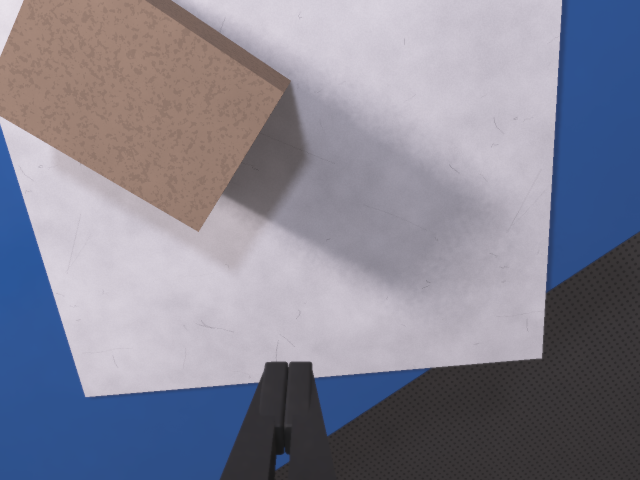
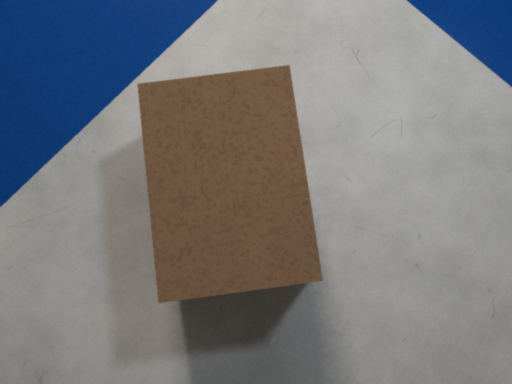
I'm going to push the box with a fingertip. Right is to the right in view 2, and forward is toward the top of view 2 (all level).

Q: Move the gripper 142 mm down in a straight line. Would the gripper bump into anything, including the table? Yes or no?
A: No
